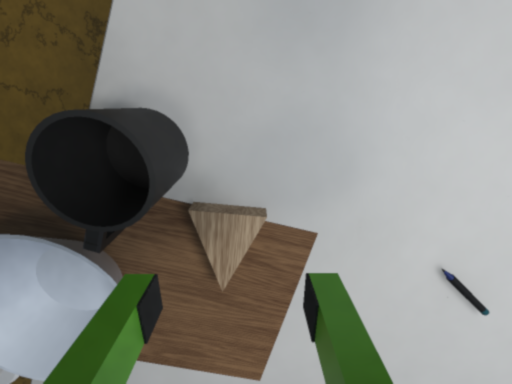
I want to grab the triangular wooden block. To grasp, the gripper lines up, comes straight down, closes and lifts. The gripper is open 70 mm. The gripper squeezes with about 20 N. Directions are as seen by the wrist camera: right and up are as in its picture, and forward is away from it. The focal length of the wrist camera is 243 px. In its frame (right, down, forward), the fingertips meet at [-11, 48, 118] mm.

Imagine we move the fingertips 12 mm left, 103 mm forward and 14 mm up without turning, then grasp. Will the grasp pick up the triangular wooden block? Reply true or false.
false
